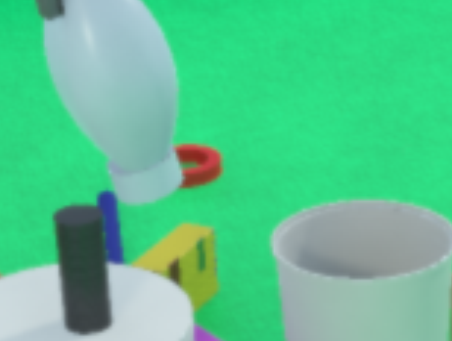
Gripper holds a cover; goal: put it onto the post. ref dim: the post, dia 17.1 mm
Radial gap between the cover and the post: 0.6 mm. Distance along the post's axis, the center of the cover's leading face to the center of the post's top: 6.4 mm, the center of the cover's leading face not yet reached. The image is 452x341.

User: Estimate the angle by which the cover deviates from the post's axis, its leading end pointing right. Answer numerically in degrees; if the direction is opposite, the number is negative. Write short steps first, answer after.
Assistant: Leading end at [150, 186]
50 mm back along its center line: [107, 56]
If it were straight, that would be at [139, 47]
The difference has a component of 32.6 px left
At about 3.05 px/mm, that's 32.6 / 3.05 = 10.7 mm
Its upper end leans asin(10.7 / 50) = 12° that way, so its leading end points right
So: 12
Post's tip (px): [78, 214]
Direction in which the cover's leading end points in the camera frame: [0.31, 0.85, 0.43]
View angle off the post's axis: 65 deg
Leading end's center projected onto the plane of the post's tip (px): [151, 204]
